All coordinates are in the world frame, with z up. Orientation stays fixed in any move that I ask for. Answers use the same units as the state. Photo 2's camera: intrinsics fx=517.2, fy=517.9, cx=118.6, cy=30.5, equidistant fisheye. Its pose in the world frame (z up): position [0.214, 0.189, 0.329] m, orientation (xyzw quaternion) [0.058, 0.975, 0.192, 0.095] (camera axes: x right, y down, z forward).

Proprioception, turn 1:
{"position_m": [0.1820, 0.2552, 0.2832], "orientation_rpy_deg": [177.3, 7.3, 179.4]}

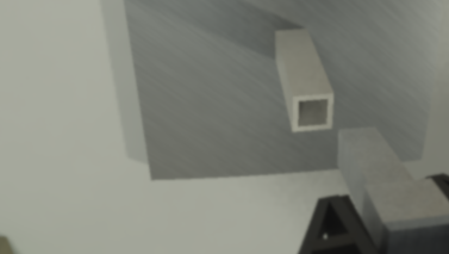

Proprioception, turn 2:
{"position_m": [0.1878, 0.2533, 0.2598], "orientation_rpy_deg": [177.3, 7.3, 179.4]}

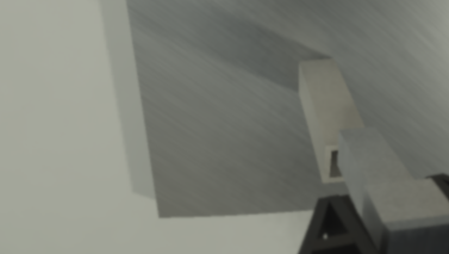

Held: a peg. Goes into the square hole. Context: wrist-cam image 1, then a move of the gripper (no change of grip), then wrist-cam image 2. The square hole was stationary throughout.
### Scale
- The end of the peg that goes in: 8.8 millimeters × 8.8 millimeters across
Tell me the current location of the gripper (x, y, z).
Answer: [0.1878, 0.2533, 0.2598]
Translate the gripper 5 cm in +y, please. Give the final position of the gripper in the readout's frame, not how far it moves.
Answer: [0.1878, 0.3033, 0.2598]
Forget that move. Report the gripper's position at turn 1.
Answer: [0.1820, 0.2552, 0.2832]
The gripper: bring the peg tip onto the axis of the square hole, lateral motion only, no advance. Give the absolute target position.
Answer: [0.1864, 0.2676, 0.2598]
